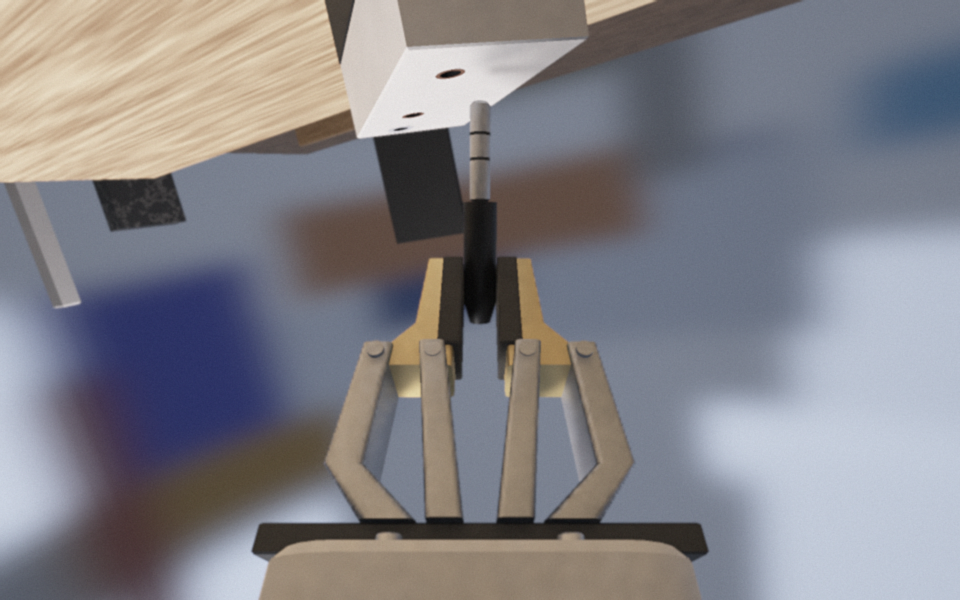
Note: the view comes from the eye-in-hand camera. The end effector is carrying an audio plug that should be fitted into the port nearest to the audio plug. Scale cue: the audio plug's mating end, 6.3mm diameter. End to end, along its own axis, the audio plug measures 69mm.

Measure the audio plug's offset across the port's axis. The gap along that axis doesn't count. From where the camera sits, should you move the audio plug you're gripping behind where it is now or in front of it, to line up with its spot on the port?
In front
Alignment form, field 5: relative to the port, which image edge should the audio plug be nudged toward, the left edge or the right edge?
Left edge
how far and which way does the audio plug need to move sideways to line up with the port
7 mm left
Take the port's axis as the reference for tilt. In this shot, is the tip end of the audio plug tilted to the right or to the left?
It's tilted to the right.
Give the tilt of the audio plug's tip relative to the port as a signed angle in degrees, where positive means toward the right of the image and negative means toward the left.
+11°
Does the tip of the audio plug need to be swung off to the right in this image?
No.
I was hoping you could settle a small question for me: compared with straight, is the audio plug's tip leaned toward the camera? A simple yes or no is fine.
No
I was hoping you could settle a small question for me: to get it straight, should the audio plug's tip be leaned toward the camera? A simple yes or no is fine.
Yes
